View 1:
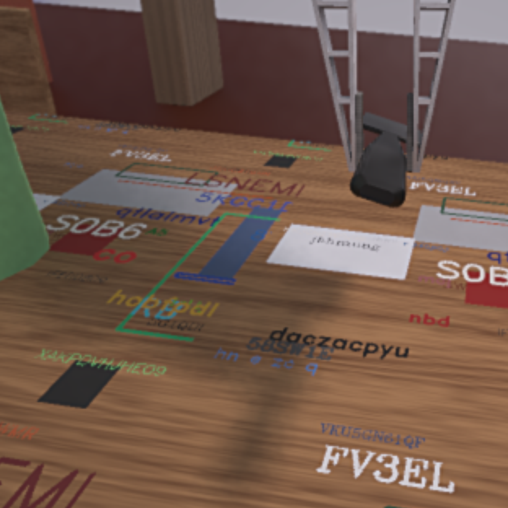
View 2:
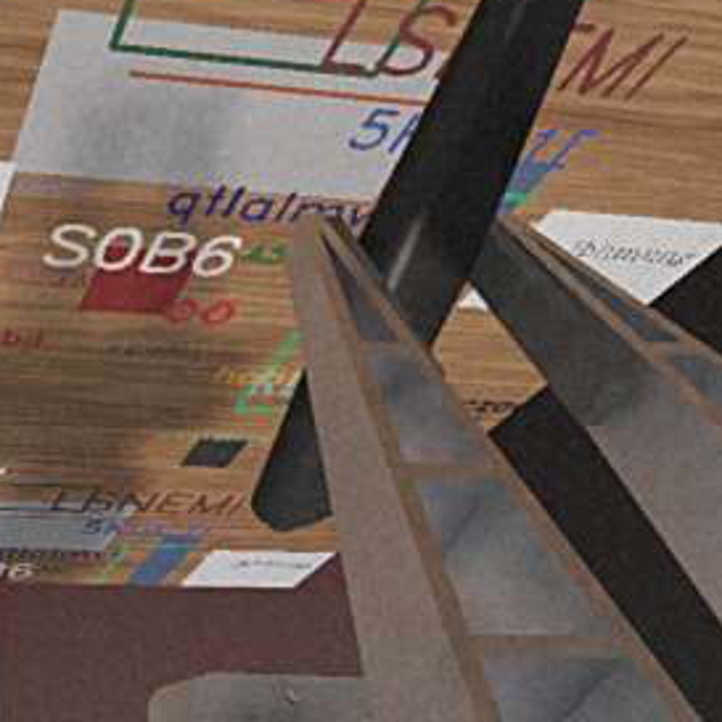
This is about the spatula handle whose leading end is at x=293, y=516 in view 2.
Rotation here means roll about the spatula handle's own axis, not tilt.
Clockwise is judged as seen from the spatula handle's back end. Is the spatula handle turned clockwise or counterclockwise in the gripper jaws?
counterclockwise
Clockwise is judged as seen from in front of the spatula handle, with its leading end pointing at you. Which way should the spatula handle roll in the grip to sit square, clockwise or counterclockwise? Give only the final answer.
counterclockwise
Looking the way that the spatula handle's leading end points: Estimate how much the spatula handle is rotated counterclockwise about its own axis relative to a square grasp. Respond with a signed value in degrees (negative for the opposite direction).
+18
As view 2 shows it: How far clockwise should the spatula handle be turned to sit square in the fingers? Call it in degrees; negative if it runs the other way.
+18
